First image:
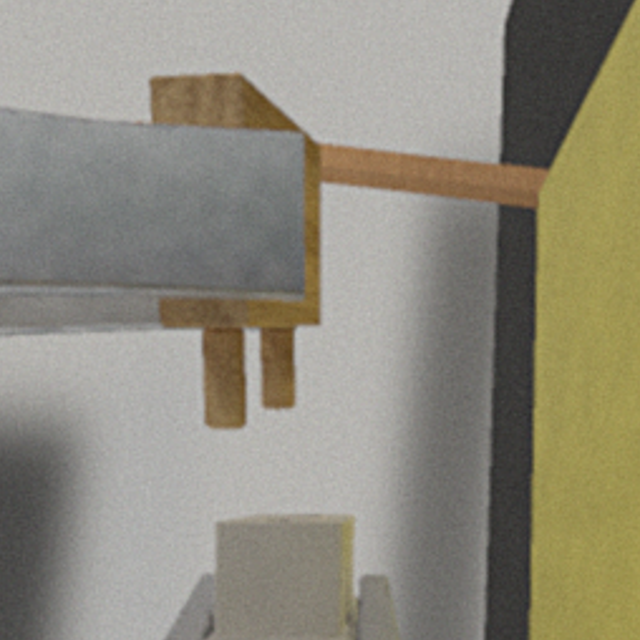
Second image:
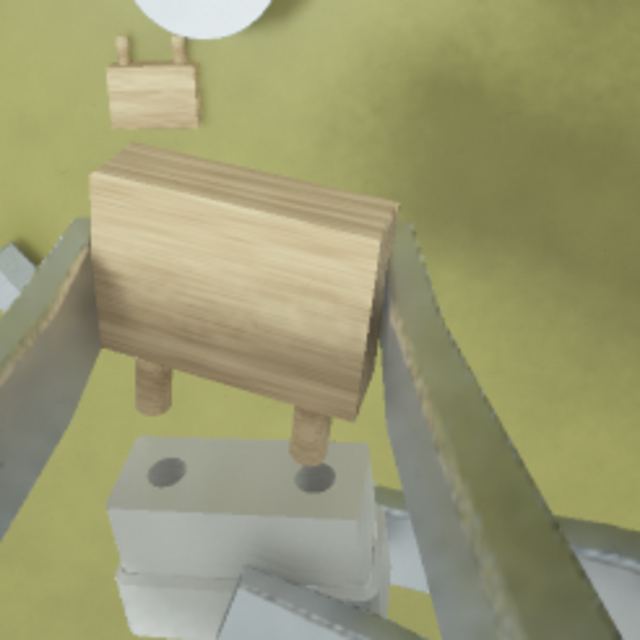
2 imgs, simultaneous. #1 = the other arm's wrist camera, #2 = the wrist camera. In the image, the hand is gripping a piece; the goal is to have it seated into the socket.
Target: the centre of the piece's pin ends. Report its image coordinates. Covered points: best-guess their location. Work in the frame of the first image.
(254,417)
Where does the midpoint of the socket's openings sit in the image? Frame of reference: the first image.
(295,517)
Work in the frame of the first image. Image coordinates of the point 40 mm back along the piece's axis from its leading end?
(248,126)
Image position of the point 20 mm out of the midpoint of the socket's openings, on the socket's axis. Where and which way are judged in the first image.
(296,383)
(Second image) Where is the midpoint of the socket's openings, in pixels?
(239,474)
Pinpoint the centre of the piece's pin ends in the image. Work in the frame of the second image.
(228,430)
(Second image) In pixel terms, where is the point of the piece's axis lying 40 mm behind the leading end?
(244,197)
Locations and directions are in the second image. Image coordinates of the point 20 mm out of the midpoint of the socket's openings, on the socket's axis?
(220,376)
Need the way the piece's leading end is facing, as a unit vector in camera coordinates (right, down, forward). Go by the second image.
[-0.08, 0.91, 0.41]
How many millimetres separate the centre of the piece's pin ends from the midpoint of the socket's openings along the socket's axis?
15 mm
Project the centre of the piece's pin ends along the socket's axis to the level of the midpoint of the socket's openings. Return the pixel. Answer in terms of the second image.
(242,503)
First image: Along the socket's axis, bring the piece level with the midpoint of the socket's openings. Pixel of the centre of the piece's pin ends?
(254,517)
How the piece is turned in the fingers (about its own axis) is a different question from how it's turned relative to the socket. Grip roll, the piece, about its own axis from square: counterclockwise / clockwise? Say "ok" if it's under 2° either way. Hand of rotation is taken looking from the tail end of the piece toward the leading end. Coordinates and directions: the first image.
clockwise
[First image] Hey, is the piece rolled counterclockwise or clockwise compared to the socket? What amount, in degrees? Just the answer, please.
clockwise, 9°
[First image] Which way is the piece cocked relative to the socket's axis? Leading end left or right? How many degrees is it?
right, 1°
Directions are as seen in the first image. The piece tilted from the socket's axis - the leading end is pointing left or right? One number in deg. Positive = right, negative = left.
1
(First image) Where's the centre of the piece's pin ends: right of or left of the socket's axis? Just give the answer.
left
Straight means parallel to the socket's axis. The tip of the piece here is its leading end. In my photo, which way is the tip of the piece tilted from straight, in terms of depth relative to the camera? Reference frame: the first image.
Away from the camera
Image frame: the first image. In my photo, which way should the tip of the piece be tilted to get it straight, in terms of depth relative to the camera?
Toward the camera
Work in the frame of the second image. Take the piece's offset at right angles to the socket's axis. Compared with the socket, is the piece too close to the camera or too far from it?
Too close
